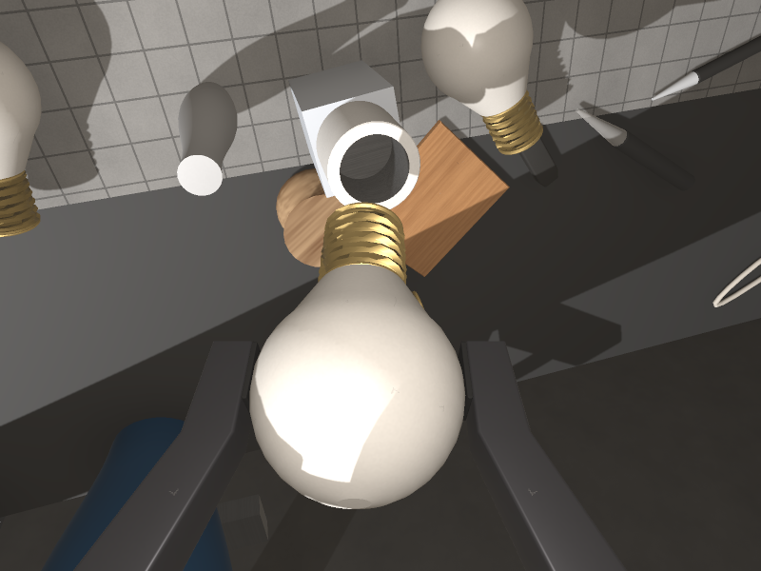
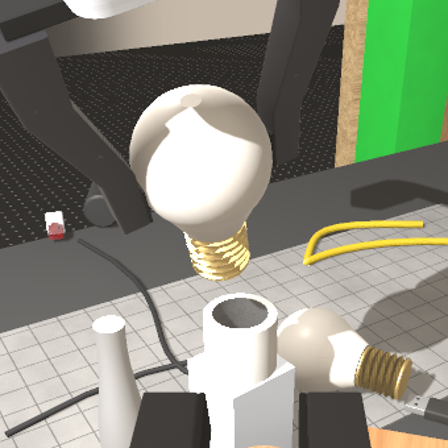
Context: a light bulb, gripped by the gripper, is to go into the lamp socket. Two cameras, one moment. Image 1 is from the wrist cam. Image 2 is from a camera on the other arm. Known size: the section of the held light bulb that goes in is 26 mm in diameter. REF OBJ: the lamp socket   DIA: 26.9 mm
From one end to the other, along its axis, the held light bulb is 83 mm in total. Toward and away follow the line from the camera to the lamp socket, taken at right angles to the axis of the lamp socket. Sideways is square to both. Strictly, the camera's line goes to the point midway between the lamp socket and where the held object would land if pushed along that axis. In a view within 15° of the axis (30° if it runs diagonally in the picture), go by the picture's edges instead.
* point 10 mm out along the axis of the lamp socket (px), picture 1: (381, 180)
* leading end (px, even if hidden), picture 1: (364, 230)
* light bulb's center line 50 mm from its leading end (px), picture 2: (204, 173)
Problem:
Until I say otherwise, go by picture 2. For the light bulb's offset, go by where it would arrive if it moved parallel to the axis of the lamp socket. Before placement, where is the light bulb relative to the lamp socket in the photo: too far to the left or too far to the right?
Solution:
It's too far to the left.
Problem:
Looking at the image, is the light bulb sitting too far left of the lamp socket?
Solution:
Yes
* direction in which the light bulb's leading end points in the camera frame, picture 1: [0.00, -0.77, 0.63]
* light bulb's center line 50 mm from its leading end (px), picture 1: (359, 368)
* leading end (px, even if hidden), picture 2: (221, 259)
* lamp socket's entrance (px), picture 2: (240, 312)
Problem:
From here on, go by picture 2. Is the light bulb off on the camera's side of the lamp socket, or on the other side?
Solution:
the camera's side
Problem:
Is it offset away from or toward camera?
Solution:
Toward
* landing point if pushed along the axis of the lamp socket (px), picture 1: (344, 188)
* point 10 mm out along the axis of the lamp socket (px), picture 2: (240, 294)
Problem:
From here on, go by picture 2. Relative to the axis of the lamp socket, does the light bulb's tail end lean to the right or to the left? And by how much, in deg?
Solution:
left, 6°
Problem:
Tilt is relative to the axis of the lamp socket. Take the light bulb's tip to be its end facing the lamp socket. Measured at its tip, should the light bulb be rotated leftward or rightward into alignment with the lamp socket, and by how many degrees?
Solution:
Leftward, 6°
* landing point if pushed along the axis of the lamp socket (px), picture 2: (223, 325)
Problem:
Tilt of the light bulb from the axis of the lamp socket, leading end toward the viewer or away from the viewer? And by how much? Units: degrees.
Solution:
away, 21°
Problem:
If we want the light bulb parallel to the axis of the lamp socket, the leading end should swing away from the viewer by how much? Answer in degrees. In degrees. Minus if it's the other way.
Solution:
-21
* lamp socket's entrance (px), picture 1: (375, 170)
